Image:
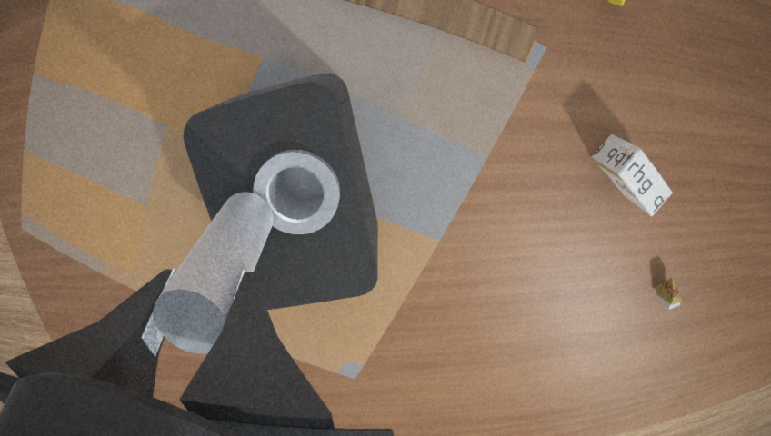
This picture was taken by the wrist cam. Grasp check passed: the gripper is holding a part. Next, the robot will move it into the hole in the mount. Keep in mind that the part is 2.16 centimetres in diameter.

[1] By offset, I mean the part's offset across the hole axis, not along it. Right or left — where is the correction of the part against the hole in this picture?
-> Right
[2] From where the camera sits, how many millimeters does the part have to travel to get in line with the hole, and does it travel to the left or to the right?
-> 20.4 mm, to the right
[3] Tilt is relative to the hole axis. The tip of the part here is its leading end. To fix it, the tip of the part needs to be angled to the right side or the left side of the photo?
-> It needs to be angled to the right side.
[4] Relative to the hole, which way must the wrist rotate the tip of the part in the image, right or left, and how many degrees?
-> Right, 3 degrees
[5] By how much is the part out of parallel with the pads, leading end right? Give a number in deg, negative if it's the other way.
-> -3
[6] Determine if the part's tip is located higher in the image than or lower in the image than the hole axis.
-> Lower
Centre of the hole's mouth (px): (295, 194)
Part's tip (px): (247, 217)
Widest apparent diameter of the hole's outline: 56 px
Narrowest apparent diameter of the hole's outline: 51 px
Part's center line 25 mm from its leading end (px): (231, 245)
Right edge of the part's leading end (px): (273, 216)
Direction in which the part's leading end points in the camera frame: [-0.05, -0.42, 0.91]
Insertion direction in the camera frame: [0.00, -0.42, 0.91]
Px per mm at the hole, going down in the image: 2.4
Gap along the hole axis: 2.0 mm
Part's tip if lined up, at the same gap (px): (294, 196)
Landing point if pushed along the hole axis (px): (248, 215)
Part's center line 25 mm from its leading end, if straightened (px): (228, 245)
